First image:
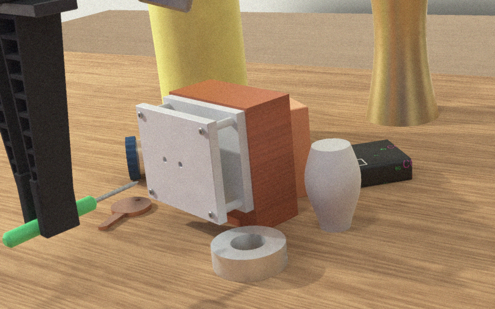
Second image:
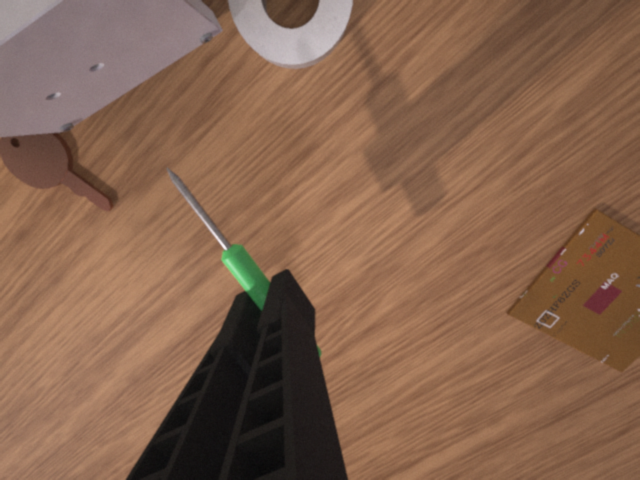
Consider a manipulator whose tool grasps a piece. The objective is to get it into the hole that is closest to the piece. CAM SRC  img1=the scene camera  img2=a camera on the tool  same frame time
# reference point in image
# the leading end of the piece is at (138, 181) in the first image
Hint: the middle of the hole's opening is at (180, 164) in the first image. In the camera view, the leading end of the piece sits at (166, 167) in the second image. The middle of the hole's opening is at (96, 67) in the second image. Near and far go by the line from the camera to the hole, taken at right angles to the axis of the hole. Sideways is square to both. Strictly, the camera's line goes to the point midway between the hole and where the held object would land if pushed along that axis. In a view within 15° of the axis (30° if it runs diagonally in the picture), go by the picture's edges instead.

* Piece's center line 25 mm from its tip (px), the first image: (103, 197)
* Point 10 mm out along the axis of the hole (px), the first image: (167, 169)
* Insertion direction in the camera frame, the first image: [0.74, -0.29, 0.61]
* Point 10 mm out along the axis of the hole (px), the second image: (120, 101)
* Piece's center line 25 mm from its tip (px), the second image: (216, 232)
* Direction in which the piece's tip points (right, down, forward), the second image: [-0.51, -0.79, -0.33]
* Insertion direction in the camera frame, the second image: [-0.46, -0.83, -0.31]
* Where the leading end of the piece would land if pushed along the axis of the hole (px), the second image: (98, 66)
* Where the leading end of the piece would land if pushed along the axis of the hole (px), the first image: (180, 165)
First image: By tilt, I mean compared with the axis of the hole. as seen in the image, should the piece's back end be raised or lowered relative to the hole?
it should be raised.
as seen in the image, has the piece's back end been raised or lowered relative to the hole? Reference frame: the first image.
it's been lowered.
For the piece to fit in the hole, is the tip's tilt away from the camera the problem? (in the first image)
Yes
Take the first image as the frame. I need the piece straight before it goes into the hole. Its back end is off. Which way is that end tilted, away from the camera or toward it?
Toward the camera.
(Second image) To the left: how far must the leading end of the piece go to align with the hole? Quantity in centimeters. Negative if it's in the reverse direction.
0.0
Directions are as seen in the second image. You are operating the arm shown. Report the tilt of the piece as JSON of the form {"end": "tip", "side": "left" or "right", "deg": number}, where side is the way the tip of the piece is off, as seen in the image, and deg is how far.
{"end": "tip", "side": "left", "deg": 3.7}
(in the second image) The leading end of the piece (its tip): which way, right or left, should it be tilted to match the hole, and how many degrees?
Right, 3.7°
